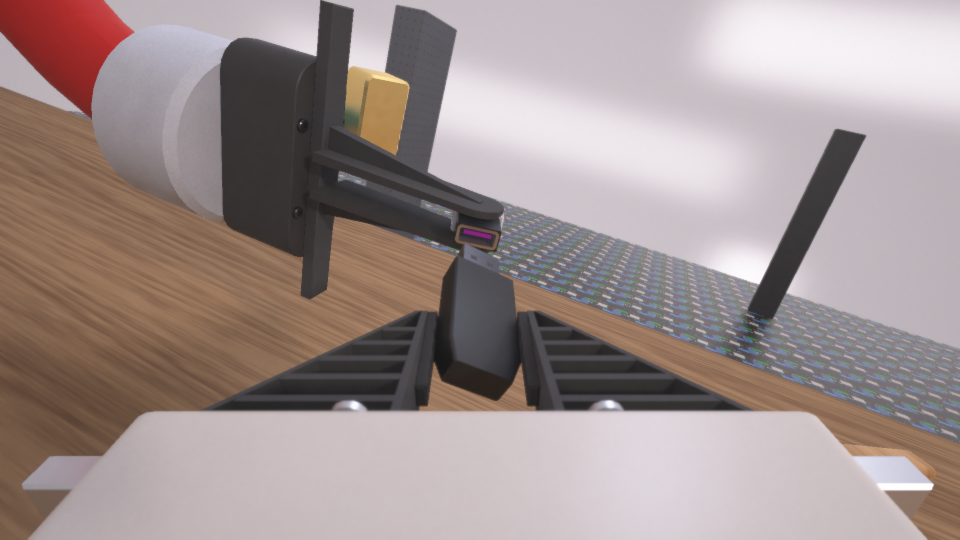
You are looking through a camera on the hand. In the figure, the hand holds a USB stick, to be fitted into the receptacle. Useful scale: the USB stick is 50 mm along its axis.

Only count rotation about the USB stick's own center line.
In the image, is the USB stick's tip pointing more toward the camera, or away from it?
Away
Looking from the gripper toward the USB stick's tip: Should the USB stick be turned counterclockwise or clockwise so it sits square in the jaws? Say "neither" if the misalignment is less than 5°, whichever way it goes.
Counterclockwise
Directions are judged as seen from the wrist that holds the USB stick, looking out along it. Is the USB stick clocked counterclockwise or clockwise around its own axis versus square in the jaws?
Clockwise
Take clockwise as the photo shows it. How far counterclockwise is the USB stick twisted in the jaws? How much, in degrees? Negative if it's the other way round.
-28
